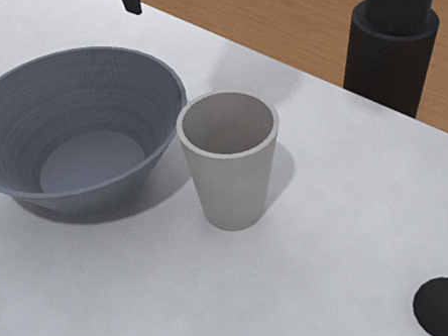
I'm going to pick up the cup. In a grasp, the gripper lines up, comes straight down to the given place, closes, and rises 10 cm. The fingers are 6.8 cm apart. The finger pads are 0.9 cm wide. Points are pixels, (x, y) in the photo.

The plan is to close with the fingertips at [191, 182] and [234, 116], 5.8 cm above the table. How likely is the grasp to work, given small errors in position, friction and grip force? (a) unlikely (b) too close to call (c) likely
c
